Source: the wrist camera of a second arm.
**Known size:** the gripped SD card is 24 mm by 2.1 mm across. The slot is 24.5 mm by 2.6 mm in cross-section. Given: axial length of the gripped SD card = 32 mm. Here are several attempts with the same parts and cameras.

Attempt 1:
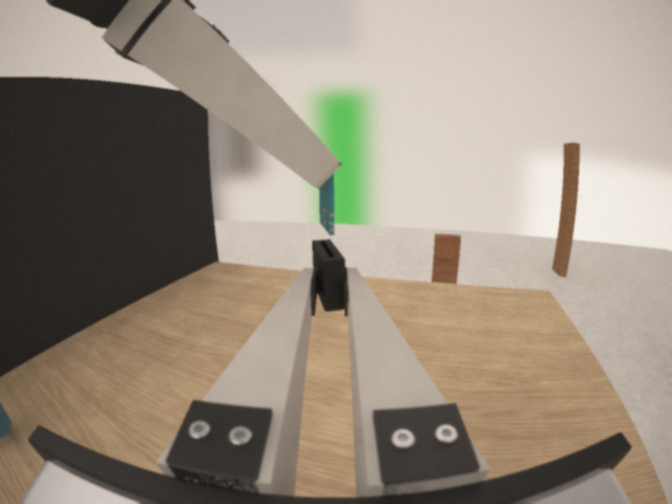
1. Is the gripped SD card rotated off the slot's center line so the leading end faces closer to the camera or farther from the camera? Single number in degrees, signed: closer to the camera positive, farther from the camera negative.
0
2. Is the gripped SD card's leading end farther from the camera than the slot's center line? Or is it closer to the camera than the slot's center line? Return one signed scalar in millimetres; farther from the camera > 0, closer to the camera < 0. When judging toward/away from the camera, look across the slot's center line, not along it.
-0.2
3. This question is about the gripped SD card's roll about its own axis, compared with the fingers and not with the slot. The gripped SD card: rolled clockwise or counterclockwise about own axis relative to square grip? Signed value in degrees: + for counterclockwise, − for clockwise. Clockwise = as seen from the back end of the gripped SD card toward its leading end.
12
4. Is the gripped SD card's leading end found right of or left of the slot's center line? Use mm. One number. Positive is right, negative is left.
0.0
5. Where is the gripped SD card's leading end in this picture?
(326, 228)
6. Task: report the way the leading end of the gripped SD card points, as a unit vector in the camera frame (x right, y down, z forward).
[0.01, 0.95, 0.31]
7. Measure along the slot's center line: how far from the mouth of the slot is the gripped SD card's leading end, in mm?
9.3 mm

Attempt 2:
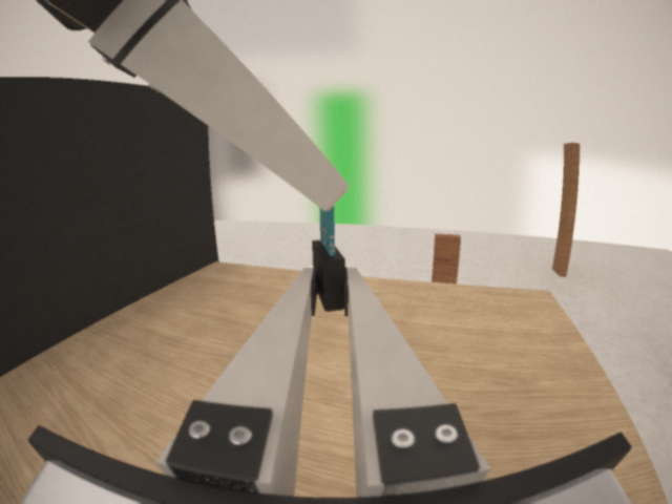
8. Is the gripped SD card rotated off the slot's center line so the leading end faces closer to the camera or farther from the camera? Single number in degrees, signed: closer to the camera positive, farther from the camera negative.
0
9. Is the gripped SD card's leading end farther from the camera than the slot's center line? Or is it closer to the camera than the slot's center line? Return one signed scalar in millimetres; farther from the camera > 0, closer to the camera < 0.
0.0
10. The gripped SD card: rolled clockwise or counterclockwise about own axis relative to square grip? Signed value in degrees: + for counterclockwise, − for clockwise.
0
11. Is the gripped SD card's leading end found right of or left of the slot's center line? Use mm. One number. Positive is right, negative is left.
0.1
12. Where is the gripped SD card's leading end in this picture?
(327, 248)
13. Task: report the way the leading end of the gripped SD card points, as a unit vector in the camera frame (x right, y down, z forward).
[0.01, 0.95, 0.31]
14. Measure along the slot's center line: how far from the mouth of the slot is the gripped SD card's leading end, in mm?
0.3 mm

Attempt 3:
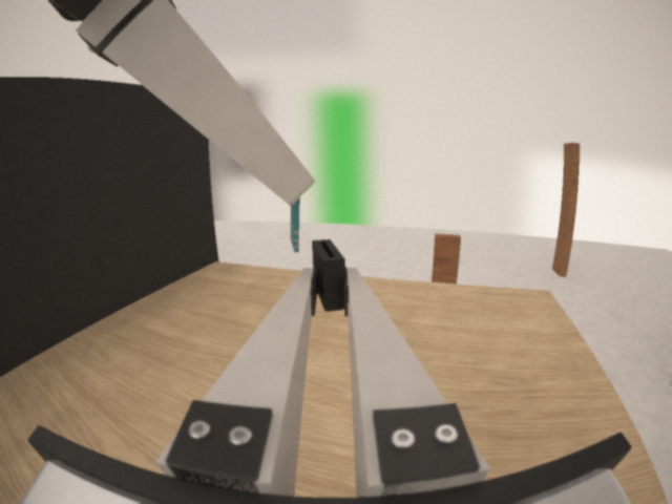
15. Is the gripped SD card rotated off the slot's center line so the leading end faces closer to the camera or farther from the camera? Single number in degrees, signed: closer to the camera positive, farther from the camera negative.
2
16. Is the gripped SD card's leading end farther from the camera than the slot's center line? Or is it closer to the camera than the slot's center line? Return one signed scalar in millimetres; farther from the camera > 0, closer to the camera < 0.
-1.5
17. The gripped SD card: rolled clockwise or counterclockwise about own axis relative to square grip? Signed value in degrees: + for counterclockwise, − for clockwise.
0
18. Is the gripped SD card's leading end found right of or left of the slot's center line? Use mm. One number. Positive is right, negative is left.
-14.5
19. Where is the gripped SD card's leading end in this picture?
(294, 245)
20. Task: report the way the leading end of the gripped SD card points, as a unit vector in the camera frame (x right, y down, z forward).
[-0.04, 0.96, 0.27]
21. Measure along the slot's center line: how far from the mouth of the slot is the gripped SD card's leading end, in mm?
2.8 mm

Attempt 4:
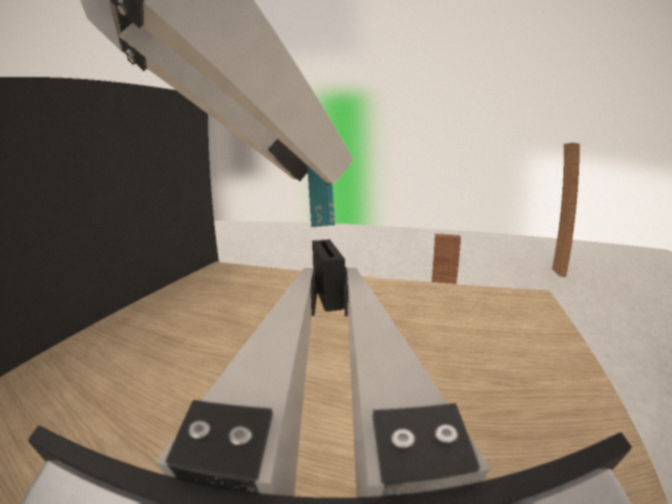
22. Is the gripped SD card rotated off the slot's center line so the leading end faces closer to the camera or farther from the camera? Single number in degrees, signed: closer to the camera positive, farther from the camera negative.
14
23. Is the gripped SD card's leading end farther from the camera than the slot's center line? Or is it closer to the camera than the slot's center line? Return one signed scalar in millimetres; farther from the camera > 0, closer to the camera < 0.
-1.5
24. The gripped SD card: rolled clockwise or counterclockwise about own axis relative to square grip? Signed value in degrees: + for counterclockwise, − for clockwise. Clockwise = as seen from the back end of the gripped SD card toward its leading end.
-8
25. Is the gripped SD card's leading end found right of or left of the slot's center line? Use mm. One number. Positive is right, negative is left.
-1.9
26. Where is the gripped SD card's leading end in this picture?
(322, 226)
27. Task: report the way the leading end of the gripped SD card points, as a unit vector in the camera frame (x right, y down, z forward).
[0.07, 0.99, 0.08]
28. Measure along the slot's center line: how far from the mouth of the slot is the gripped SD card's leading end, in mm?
10.7 mm

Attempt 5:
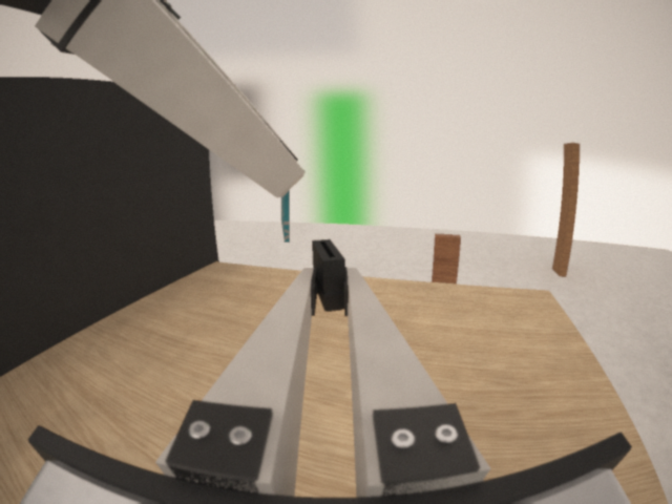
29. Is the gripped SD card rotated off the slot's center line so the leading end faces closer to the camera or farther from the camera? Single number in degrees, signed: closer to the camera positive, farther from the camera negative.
-9
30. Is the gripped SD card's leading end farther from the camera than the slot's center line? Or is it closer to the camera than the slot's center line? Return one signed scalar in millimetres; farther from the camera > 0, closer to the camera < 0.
-2.6
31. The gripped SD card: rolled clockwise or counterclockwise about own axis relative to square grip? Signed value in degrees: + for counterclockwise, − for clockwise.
0
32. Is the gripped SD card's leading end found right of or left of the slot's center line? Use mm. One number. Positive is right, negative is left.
-18.2
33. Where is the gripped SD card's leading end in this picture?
(284, 231)
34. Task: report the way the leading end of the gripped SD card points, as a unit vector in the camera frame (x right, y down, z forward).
[-0.06, 0.89, 0.45]
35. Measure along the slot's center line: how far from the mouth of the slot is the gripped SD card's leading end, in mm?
9.6 mm

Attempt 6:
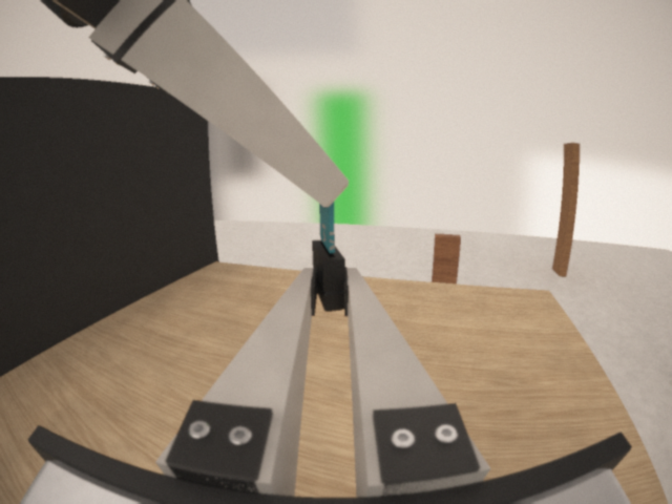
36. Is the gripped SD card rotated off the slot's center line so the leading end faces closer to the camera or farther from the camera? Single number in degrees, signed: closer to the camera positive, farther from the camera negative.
0
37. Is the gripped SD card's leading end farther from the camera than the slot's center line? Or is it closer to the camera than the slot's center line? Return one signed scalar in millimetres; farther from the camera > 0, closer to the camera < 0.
0.0
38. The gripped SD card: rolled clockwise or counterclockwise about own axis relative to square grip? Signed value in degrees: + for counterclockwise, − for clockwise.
0
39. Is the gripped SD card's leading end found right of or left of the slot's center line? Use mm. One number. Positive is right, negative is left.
0.0
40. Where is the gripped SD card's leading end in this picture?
(326, 244)
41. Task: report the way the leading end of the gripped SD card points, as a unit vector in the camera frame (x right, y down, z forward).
[0.01, 0.95, 0.31]
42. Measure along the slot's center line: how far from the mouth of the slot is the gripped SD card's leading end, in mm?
1.8 mm

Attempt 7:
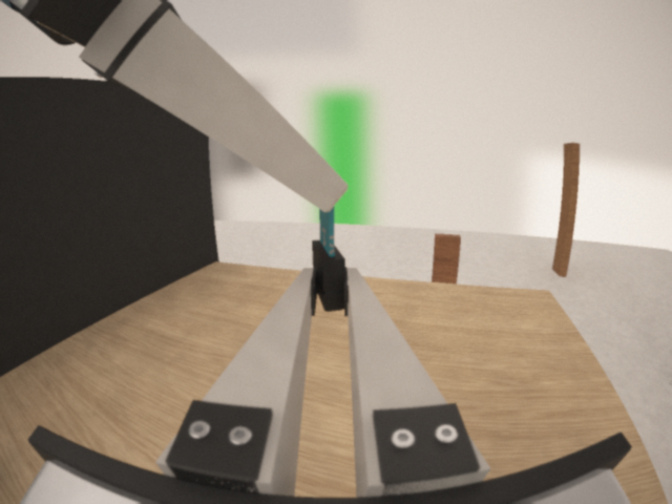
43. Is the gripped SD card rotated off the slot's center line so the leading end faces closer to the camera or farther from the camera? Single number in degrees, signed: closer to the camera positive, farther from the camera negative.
0
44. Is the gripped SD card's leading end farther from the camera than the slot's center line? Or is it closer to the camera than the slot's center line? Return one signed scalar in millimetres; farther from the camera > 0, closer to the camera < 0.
-0.1
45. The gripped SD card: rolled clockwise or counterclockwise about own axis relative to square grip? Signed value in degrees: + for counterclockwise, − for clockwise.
0
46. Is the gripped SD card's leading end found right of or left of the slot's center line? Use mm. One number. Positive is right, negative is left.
-0.1
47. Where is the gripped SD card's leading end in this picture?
(326, 248)
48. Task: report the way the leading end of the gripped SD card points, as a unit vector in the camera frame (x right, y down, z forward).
[0.01, 0.95, 0.31]
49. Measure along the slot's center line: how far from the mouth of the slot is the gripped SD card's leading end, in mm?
0.2 mm
